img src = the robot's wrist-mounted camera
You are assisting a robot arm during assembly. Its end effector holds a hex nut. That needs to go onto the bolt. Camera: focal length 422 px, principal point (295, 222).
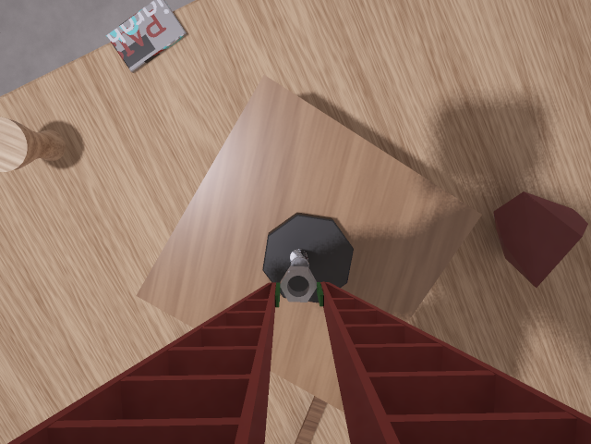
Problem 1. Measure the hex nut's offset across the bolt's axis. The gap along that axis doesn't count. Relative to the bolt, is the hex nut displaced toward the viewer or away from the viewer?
Away from the viewer
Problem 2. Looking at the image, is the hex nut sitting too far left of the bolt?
Yes
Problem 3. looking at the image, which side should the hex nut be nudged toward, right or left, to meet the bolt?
right
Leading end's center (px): (298, 281)
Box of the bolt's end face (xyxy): [290, 257, 308, 274]
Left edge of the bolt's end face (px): (290, 266)
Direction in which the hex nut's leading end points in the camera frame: [0.04, -0.13, 0.99]
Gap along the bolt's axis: 4 mm
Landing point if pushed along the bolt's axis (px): (298, 278)
